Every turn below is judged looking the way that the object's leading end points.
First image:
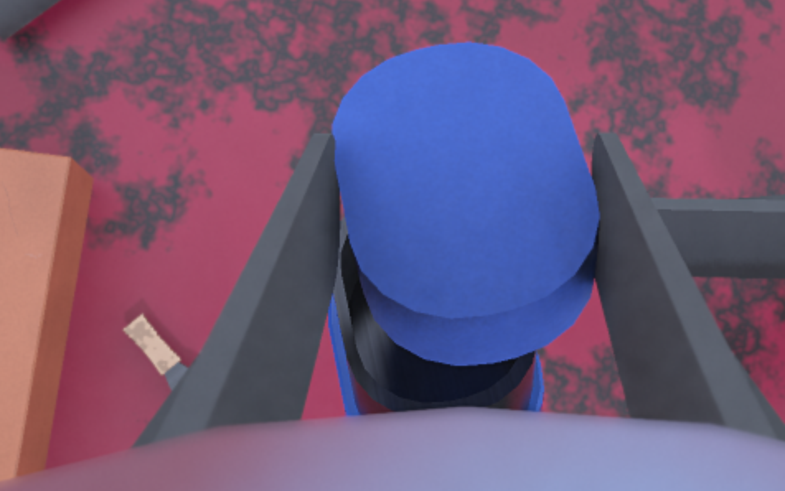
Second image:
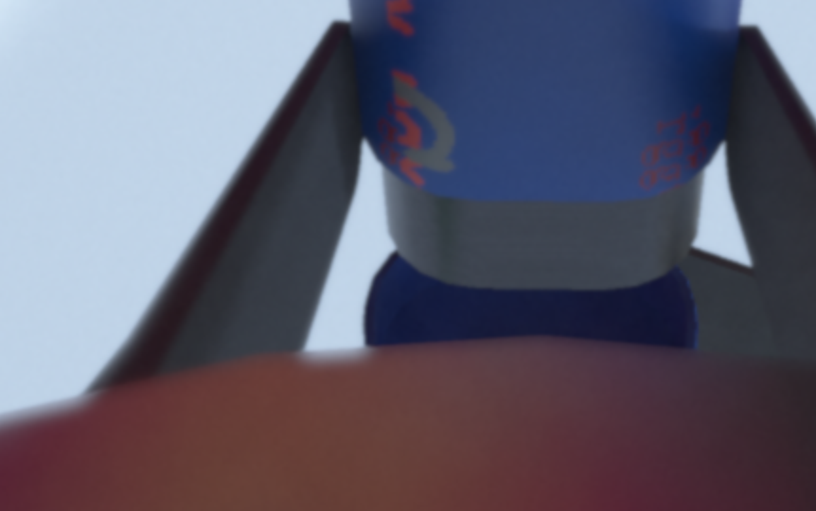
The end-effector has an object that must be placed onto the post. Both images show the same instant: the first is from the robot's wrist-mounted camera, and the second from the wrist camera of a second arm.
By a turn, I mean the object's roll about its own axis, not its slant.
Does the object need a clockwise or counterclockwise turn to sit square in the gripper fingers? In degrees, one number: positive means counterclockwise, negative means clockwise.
-12.4

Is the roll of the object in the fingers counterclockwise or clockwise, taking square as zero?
Counterclockwise
